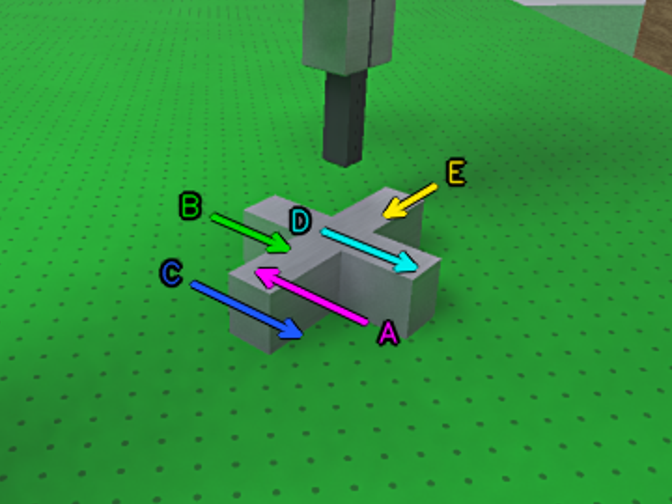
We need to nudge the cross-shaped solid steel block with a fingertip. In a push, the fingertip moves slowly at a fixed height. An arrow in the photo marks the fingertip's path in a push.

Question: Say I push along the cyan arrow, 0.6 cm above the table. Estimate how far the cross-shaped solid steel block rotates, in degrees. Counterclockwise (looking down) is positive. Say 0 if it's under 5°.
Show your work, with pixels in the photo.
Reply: The push goes from [324, 231] to [413, 267].
In the photo, it goes mostly right.
The center of mass is at [334, 260]. Projected to the push's height, it's at [334, 275].
The push's line passes above the center of mass.
Pushing right, above the center of mass, turns it clockwise.
Answer: -38
